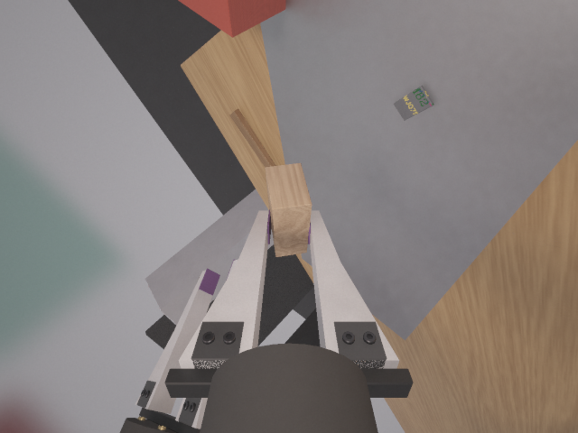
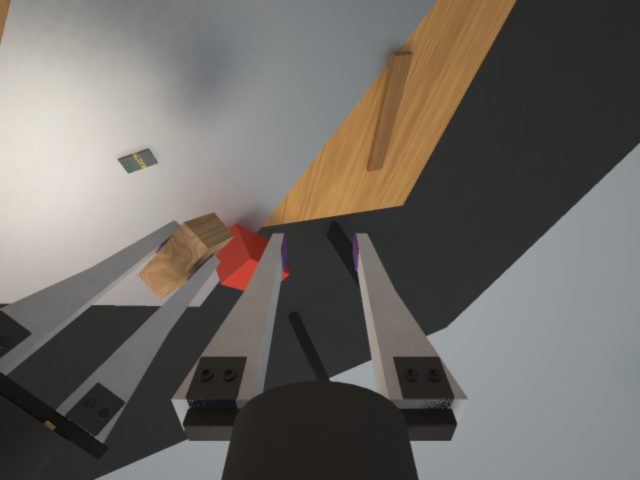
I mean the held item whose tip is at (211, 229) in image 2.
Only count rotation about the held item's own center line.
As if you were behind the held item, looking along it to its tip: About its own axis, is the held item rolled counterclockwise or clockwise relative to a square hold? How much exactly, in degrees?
counterclockwise, 10°
